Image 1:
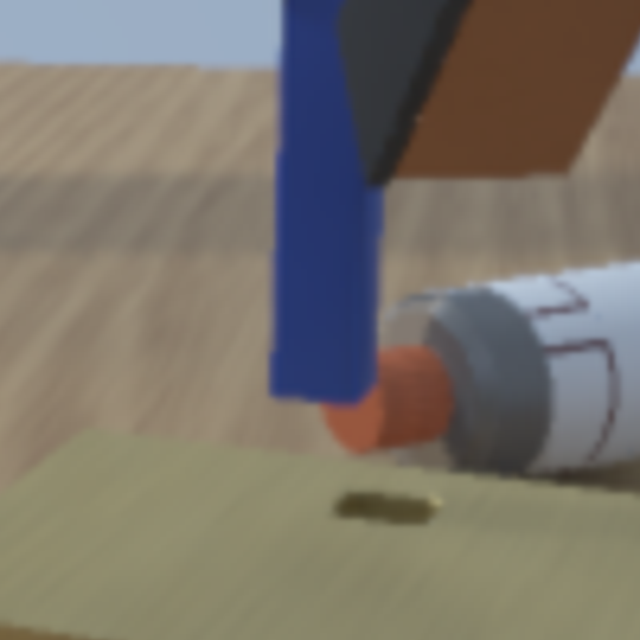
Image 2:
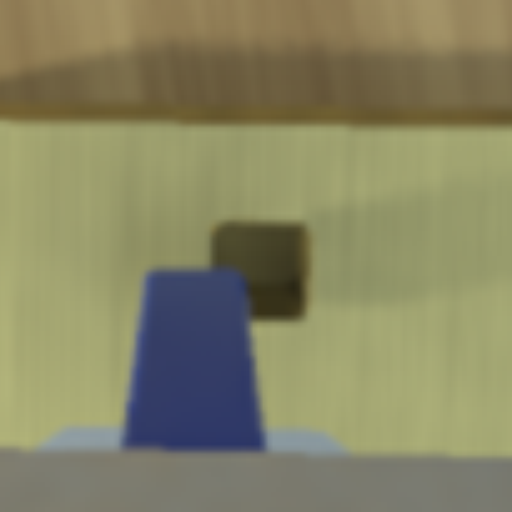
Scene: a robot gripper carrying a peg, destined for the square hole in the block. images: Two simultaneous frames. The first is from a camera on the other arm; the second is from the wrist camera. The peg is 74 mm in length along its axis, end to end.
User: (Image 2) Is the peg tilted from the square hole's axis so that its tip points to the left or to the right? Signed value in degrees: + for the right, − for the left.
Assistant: 0
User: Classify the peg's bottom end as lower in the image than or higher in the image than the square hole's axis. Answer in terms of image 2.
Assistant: Lower
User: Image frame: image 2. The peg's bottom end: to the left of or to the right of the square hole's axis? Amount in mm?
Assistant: 7.1 mm left
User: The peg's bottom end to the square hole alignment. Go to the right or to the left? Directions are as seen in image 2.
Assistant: Right
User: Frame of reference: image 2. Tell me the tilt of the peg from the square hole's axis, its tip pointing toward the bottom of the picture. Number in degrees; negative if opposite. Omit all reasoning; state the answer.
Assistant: -1
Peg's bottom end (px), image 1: (322,390)
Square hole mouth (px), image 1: (385,506)
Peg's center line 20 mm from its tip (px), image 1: (329,219)
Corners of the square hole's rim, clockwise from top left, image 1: (350,487), (444,499), (422,526), (325,513)
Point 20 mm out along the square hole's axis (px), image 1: (392,337)
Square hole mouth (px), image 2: (260,272)
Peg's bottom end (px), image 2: (193,318)
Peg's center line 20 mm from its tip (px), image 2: (193,369)
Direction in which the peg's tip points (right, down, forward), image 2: [0.01, -0.23, 0.97]
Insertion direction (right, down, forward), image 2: [0.02, -0.22, 0.98]
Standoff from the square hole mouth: 13.6 mm
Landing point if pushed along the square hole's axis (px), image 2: (194,291)
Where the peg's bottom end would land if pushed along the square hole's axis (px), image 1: (318,503)
